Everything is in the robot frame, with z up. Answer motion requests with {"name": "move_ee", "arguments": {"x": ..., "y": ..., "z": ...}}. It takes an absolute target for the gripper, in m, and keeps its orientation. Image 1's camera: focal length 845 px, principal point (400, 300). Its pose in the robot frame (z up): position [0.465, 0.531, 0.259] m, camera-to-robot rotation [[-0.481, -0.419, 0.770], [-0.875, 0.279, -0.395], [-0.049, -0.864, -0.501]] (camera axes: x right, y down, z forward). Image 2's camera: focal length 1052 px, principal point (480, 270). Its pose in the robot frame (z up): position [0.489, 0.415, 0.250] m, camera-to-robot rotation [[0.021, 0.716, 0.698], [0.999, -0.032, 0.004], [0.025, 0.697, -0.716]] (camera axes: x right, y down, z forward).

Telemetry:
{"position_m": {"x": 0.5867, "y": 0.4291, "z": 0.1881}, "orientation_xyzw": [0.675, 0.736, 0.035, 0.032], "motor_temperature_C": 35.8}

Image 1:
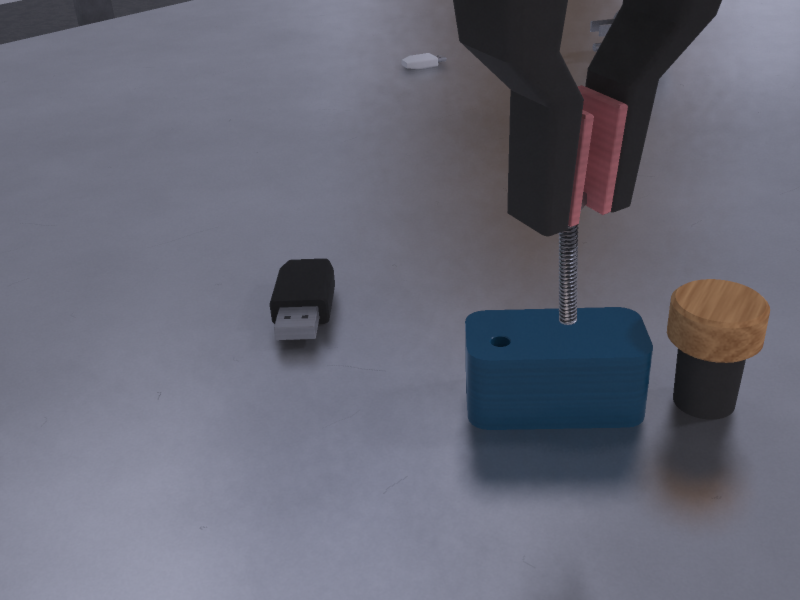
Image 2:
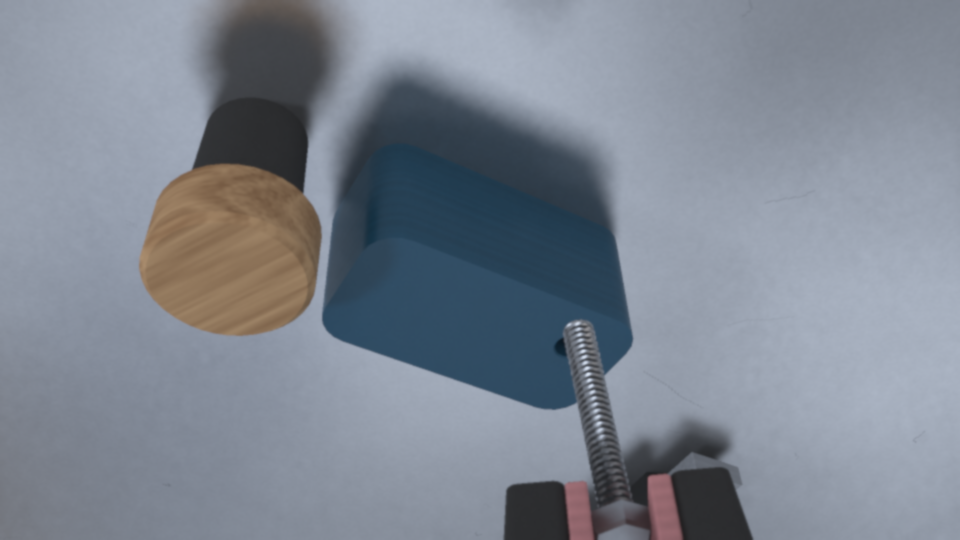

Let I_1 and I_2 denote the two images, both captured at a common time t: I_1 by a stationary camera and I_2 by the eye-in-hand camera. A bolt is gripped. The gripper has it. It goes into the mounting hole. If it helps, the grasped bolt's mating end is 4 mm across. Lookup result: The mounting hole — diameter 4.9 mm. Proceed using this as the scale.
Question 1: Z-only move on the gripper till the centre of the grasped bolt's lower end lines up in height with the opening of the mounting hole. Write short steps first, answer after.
Now at {"x": 0.5867, "y": 0.4291, "z": 0.1881}
Move by {"x": 0.0000, "y": 0.0000, "z": -0.0175}
x: 0.5867 + 0.0000 = 0.5867
y: 0.4291 + 0.0000 = 0.4291
z: 0.1881 - 0.0175 = 0.1706
=> {"name": "move_ee", "arguments": {"x": 0.5867, "y": 0.4291, "z": 0.1706}}
